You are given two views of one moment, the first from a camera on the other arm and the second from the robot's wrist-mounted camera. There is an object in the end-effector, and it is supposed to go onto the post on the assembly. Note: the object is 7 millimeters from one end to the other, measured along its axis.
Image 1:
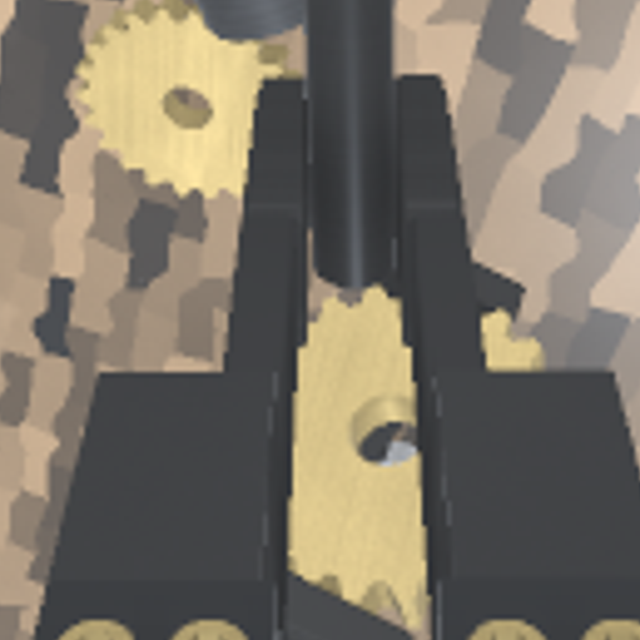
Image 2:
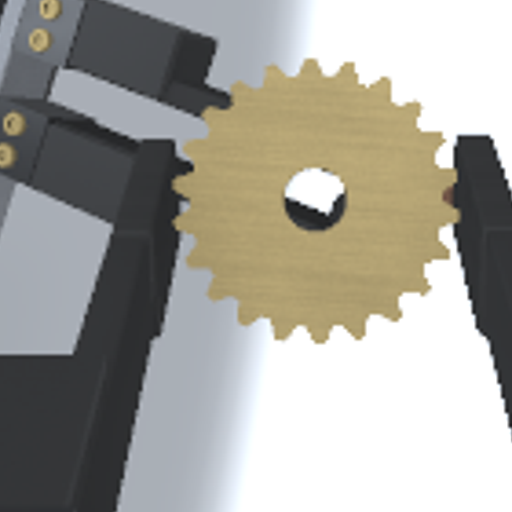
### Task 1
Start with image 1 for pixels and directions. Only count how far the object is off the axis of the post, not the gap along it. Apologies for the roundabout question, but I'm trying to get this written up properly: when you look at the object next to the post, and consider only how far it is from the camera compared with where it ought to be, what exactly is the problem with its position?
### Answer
It's too close to the camera

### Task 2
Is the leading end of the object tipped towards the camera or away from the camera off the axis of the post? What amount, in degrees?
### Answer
Towards, 16°

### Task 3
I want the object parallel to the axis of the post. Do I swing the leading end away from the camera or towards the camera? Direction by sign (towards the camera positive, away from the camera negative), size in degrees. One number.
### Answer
-16

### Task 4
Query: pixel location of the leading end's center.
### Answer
x=388, y=429

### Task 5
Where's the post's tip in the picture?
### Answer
x=354, y=273

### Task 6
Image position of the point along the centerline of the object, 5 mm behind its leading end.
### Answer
x=393, y=448

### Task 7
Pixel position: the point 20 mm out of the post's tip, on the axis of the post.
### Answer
x=357, y=391

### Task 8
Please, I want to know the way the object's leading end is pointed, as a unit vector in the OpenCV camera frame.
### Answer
[-0.18, -0.73, -0.65]

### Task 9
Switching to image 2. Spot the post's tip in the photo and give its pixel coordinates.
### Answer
x=353, y=216

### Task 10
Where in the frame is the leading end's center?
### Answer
x=315, y=199

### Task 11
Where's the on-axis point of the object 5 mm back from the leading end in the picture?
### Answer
x=315, y=200

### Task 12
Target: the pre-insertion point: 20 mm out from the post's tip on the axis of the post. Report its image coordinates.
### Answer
x=324, y=222

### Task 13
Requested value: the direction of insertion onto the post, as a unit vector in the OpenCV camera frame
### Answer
[0.36, 0.05, 0.93]

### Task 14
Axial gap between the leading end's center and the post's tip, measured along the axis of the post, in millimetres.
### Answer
25.5 mm

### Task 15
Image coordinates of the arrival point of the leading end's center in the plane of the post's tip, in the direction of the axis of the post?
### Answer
x=353, y=194

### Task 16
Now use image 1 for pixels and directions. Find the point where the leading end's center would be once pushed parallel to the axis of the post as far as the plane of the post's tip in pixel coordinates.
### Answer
x=386, y=279

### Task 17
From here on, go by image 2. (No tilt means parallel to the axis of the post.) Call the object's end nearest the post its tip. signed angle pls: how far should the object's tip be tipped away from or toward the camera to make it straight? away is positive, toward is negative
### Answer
-18°

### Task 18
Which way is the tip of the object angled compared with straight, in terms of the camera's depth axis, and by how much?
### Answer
Away from the camera, 18°
